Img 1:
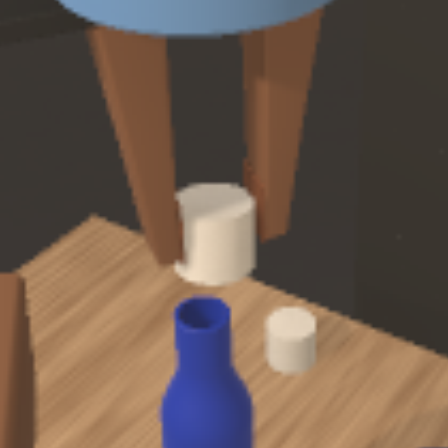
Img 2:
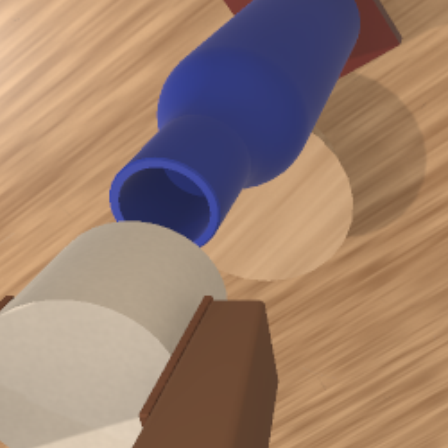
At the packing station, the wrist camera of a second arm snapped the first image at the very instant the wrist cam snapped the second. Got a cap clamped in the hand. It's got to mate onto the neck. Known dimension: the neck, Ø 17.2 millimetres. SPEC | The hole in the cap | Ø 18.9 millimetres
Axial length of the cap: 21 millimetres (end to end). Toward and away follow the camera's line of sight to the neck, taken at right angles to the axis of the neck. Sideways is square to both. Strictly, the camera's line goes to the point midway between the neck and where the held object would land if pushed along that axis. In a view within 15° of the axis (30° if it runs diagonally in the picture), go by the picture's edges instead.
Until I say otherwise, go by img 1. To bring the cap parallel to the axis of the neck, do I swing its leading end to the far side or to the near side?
far side

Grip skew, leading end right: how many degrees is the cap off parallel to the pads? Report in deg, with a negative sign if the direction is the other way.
-5

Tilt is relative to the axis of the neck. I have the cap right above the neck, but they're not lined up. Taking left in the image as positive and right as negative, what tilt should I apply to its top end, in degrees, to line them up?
2°

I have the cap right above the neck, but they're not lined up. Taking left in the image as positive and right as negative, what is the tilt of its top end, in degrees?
-2°

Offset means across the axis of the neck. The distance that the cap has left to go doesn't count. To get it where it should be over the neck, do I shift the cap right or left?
left

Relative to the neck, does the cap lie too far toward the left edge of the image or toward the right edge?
It lies too far toward the right edge.

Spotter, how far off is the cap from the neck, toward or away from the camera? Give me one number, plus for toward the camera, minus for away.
+2.3 mm

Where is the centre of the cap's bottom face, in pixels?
(214, 264)

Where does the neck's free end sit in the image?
(202, 312)

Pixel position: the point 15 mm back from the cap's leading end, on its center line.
(213, 219)

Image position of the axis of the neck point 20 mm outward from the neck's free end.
(199, 259)

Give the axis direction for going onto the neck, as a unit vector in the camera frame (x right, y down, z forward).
[0.03, 0.87, 0.49]

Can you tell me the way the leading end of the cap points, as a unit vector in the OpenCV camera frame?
[0.00, 0.92, 0.40]

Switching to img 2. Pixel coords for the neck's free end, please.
(164, 208)

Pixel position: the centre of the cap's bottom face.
(141, 296)

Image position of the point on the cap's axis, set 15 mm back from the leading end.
(97, 360)

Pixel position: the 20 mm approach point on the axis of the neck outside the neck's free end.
(110, 277)

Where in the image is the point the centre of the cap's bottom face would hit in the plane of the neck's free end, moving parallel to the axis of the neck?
(189, 227)

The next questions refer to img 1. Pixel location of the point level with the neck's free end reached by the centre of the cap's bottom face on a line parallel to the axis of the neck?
(216, 317)

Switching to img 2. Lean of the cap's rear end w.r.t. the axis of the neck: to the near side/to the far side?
near side

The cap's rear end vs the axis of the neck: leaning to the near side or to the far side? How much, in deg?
near side, 6°

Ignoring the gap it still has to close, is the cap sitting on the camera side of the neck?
No

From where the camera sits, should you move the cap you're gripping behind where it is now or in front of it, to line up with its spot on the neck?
In front
